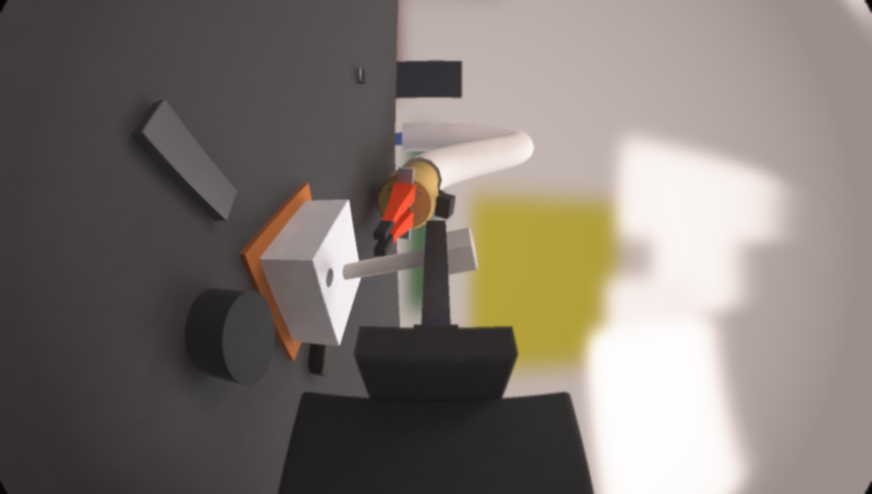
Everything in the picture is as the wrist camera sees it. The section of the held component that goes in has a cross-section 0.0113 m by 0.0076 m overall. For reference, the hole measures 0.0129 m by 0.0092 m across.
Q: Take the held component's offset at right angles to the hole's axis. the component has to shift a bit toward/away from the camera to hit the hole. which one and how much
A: toward, 4 mm
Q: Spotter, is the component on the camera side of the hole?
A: No
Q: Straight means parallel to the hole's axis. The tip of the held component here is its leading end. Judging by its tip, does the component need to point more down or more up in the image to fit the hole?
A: up
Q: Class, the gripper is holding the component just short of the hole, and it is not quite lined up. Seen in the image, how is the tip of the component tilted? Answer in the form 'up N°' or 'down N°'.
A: down 10°
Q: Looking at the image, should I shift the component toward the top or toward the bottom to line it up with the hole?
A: Shift it toward the bottom of the image.
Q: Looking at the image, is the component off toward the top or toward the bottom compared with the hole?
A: It's off toward the top of the image.
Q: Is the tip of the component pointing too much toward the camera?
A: No
